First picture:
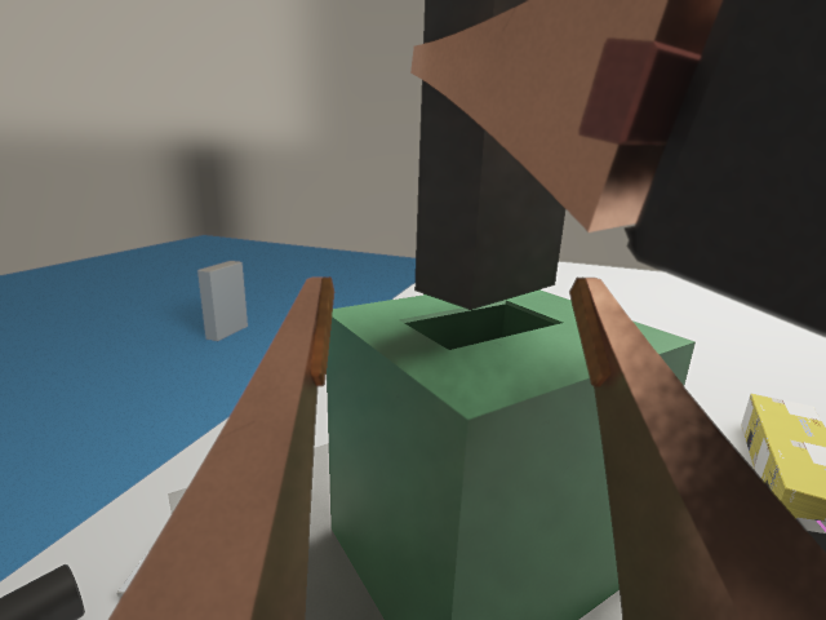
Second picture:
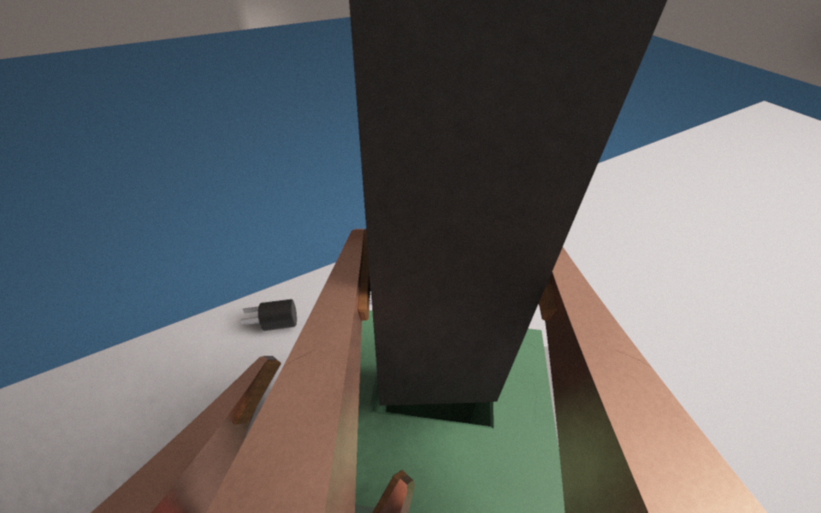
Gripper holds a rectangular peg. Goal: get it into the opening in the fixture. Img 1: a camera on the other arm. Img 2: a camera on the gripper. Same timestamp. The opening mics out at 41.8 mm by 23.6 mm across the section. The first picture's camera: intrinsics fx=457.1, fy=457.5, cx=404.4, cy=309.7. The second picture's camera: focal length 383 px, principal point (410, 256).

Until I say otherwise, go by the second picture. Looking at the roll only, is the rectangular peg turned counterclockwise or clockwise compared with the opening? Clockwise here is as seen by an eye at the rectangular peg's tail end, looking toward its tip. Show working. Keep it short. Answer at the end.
Across its tip, its midline runs from (379, 376) to (491, 372)
Matched to the opening, that would run from (380, 367) to (492, 381)
So it's rolled about 10° counterclockwise
Answer: counterclockwise
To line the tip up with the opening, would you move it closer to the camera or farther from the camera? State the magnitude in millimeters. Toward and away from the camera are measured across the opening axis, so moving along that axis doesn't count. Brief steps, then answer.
The second picture: tip at (435, 374), opening at (433, 385)
The first picture: tip at (487, 288), opening at (481, 321)
Let g be the gap along the axis, d the offset away from the second picture's camera, and s the offset to the right in the second picture
s ≈ 0.2 mm
In the second picture it looks 3.9 mm out along the axis: 0.45 g + 0.89 d = 3.9
In the first picture it looks 9.9 mm out along the axis: 0.94 g + 0.26 d + 0.21 s = 9.9
Solving: g = 10.8 mm, d = -1.1 mm
Answer: 1.1 mm farther
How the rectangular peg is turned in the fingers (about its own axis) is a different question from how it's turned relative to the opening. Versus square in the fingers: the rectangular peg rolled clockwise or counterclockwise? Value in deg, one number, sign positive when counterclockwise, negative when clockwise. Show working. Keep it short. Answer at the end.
Across its tip, its midline runs from (379, 376) to (491, 372)
Square in the fingers, that would run from (379, 373) to (491, 375)
So it's rolled about 3° counterclockwise
Answer: +3
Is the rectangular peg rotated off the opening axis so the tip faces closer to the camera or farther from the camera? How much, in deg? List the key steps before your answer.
Tip at (435, 374)
50 mm back along its center line: (449, 279)
If it were straight, that would be at (449, 279)
The difference has a component of 0.0 px farther from the camera
At about 2.89 px/mm, that's 0.0 / 2.89 = 0.0 mm
Its tail end leans asin(0.0 / 50) = 0° that way
Answer: 0°
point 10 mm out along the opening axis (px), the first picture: (484, 289)
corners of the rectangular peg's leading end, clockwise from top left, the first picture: (414, 291), (500, 271), (555, 285), (470, 310)
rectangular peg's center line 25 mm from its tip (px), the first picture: (495, 201)
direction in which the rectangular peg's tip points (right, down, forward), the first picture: [-0.03, 0.95, 0.32]
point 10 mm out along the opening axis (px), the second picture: (435, 372)
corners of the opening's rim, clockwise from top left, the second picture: (383, 351), (489, 364), (491, 425), (371, 409)
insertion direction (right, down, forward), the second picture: [-0.03, 0.71, 0.71]
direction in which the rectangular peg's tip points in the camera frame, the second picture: [-0.03, 0.71, 0.71]
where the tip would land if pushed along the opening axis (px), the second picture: (433, 388)
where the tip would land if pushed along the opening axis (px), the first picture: (484, 322)
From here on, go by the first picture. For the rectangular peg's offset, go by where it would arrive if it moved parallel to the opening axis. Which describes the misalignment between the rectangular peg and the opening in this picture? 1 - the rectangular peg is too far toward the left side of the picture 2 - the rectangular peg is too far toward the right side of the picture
2
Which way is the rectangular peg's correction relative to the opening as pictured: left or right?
Left
